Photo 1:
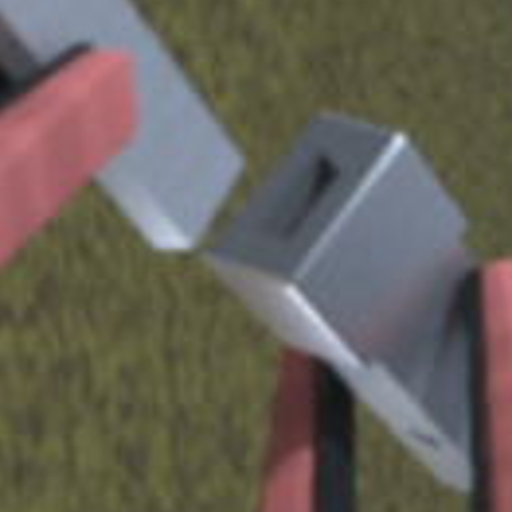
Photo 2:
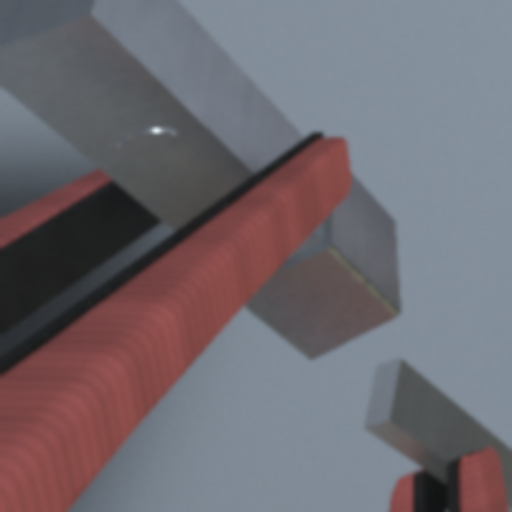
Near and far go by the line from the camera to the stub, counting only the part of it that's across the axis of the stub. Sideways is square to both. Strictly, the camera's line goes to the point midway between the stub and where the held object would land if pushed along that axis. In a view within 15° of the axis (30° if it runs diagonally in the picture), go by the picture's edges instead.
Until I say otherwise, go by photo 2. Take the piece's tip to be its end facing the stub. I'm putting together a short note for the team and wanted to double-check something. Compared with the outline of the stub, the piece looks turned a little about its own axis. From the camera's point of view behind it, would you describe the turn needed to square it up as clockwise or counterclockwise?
Clockwise

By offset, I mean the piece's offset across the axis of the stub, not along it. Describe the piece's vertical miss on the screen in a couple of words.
Too far up

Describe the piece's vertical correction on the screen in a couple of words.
Move it down

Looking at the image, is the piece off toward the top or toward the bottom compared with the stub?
It's off toward the top of the image.

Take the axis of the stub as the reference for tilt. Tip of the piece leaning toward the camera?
Yes

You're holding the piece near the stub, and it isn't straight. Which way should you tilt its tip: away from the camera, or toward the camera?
away

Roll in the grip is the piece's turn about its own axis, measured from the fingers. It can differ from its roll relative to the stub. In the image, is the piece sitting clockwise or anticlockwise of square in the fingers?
anticlockwise

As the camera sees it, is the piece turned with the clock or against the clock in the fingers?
against

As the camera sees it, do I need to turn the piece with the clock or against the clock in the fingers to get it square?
with

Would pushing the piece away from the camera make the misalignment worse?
Yes
